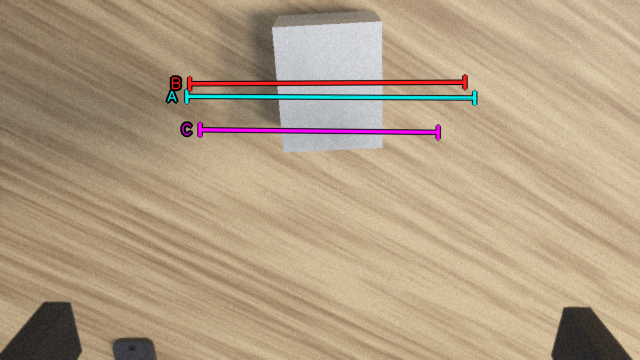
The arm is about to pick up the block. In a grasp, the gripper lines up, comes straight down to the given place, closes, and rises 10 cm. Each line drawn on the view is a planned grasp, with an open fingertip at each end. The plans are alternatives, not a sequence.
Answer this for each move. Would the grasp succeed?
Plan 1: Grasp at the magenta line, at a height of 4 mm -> Yes.
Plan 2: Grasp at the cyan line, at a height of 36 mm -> No.
